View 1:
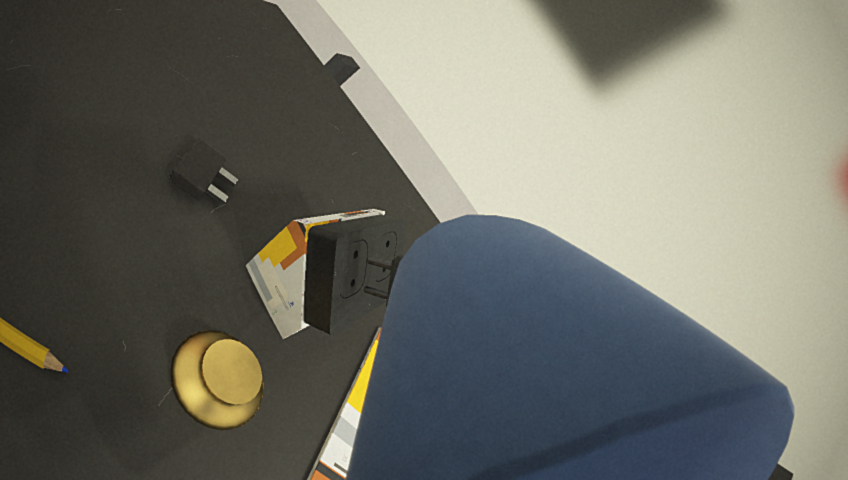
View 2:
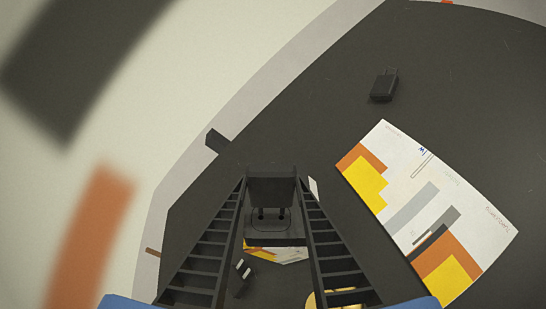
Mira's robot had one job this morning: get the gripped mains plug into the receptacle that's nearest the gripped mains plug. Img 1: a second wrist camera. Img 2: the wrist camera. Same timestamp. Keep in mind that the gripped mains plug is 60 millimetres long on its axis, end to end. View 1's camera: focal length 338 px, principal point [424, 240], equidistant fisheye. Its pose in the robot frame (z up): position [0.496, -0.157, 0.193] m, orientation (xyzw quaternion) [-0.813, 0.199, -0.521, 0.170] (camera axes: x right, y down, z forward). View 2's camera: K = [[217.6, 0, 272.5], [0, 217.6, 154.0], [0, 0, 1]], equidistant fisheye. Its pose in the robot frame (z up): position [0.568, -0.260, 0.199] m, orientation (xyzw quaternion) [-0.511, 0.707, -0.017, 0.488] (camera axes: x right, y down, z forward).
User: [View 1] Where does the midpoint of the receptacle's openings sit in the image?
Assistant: [354, 269]

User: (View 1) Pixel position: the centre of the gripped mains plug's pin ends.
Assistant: [366, 274]

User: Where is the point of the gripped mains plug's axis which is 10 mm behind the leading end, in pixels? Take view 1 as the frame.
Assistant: [381, 279]

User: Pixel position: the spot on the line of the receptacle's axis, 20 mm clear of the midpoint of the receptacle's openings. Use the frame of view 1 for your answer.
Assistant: [381, 277]

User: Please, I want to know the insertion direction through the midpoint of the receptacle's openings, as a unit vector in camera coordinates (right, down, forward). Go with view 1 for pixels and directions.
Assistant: [-0.91, -0.23, 0.34]

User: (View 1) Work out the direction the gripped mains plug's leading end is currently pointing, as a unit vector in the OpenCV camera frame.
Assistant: [-0.93, -0.22, 0.31]

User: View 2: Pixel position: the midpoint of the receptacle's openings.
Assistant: [271, 217]

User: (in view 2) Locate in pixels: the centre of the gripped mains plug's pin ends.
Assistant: [271, 213]

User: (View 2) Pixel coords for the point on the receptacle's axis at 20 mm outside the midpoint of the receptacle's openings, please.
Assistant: [271, 206]

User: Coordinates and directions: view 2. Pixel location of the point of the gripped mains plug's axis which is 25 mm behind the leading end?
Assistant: [271, 197]

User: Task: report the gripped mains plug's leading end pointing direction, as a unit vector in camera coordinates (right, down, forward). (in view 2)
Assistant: [0.00, 0.73, 0.68]

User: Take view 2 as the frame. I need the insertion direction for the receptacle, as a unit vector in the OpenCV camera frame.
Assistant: [0.00, 0.71, 0.71]

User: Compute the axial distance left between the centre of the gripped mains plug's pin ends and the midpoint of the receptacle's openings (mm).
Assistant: 10.1

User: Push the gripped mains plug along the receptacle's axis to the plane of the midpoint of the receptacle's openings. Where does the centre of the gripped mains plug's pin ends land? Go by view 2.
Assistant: [271, 218]

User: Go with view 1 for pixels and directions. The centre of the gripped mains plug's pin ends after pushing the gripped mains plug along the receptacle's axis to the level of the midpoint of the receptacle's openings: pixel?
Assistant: [353, 270]

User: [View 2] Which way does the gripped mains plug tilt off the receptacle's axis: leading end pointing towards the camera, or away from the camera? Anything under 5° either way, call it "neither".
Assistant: neither

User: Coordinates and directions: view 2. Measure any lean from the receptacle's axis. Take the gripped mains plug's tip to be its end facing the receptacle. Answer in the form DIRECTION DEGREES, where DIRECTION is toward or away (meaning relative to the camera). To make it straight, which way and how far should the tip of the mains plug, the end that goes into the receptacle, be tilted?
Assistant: away 2

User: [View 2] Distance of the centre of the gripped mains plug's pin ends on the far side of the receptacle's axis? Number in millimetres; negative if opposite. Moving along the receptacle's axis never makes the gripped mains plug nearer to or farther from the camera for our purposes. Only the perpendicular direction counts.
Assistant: -1.3

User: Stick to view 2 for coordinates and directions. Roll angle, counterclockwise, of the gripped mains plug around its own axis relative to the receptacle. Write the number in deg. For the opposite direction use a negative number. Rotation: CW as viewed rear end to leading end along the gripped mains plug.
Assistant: 0
